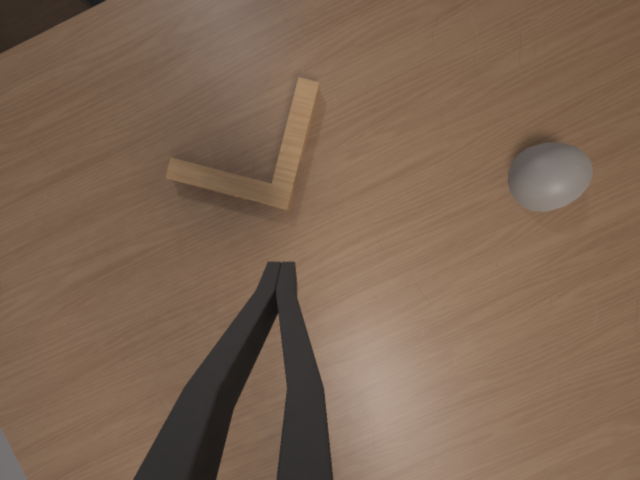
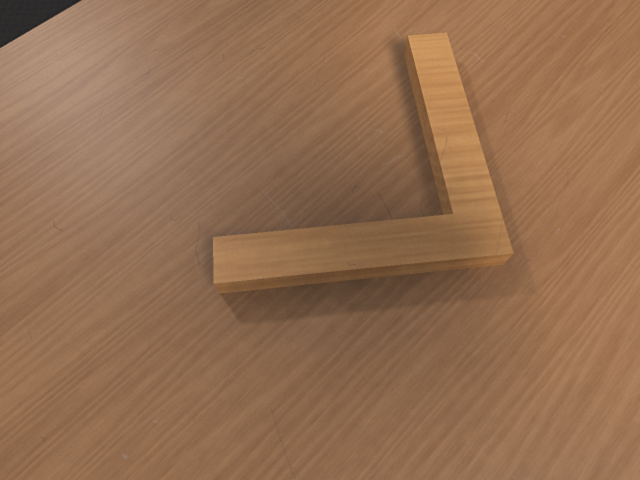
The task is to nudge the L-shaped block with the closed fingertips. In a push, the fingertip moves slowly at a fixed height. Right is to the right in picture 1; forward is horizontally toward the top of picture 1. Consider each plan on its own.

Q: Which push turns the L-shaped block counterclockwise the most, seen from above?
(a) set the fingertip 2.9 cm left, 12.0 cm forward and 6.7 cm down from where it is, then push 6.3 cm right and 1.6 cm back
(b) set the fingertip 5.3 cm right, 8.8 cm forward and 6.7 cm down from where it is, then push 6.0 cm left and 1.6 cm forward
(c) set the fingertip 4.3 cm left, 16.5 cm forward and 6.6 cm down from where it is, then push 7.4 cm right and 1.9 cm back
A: (b)

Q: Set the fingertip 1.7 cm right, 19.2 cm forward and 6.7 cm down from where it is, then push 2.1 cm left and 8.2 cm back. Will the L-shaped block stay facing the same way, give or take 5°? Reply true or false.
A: false

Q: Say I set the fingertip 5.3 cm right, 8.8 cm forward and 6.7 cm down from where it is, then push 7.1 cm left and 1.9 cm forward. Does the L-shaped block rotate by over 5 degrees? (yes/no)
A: yes
